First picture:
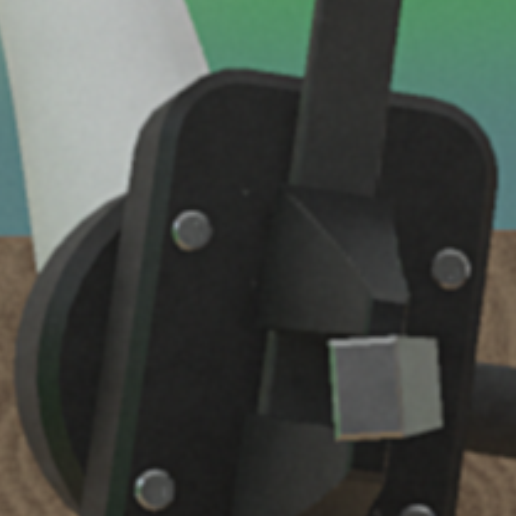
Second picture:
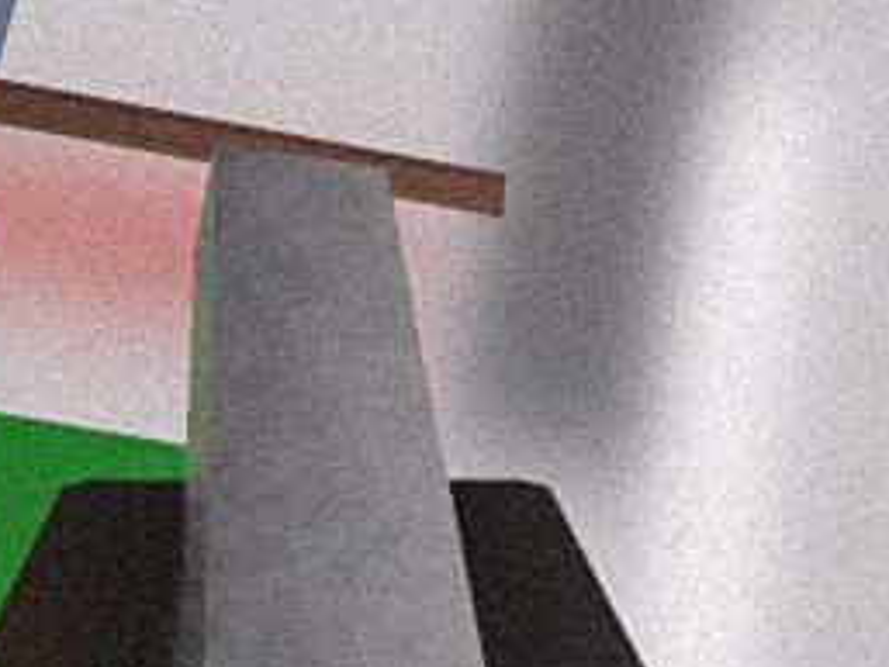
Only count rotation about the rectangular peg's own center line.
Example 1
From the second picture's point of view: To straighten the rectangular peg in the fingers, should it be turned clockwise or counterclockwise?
counterclockwise

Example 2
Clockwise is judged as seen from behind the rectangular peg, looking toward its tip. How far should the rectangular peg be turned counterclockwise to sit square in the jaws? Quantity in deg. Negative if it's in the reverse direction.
11.2
